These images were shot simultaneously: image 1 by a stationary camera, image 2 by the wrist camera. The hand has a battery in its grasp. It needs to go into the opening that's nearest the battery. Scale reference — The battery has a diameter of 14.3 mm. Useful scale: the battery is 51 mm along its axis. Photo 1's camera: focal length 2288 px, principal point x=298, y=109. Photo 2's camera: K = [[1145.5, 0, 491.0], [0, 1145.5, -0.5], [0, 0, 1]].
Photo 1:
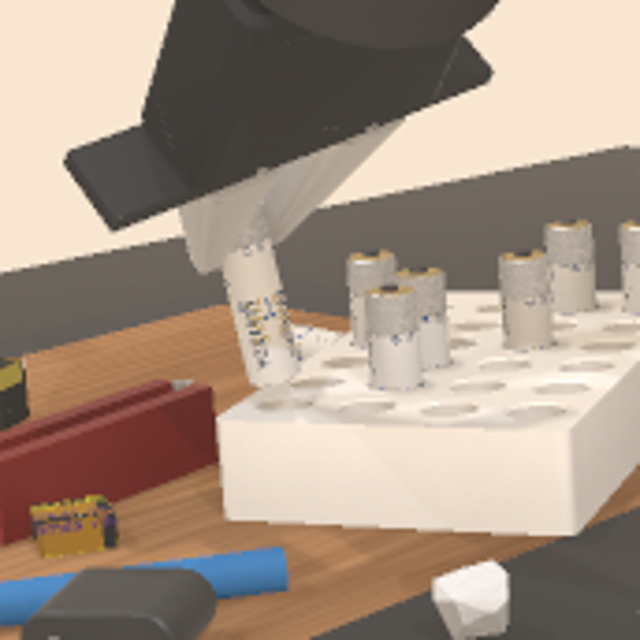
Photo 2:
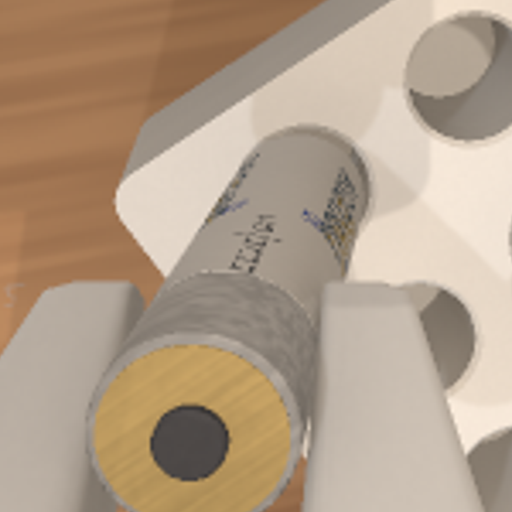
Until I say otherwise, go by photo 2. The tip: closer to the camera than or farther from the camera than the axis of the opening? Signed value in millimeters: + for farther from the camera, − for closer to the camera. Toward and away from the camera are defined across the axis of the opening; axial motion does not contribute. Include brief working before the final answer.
Photo 2: tip at x=299, y=196, opening at x=305, y=194
Photo 1: tip at x=275, y=376, opening at x=284, y=403
Let g be the gap along the axis, d the offset away from photo 2's camera, and s the offset to the right in photo 2
s ≈ -0.7 mm
In photo 2 it looks 0.2 mm out along the axis: 0.31 g + 0.95 d + 0.01 s = 0.2
In photo 1 it looks 7.3 mm out along the axis: 0.97 g - 0.19 d + 0.16 s = 7.3
Solving: g = 7.2 mm, d = -2.1 mm
So: -2.1
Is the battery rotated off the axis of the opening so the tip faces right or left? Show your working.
Tip at x=299, y=196
50 mm back along its center line: x=192, y=437
If it were straight, that would be at x=328, y=428
The difference has a component of 136.7 px left
At about 15.56 px/mm, that's 136.7 / 15.56 = 8.8 mm
Its tail end leans asin(8.8 / 50) = 10° that way, so its tip points right
So: right
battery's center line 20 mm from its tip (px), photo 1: x=258, y=307
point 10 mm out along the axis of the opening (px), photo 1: x=281, y=367
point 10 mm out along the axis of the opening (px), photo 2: x=309, y=222
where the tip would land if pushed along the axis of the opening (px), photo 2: x=296, y=177
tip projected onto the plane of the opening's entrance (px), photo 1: x=277, y=403
